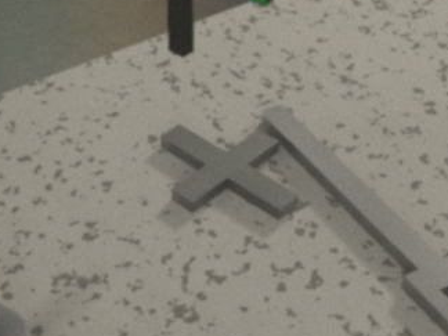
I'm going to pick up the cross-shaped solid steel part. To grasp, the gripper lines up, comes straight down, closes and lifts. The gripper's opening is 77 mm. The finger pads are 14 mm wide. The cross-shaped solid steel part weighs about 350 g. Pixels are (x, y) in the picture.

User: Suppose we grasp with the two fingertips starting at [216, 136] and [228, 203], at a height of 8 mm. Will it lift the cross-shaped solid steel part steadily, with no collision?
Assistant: Yes
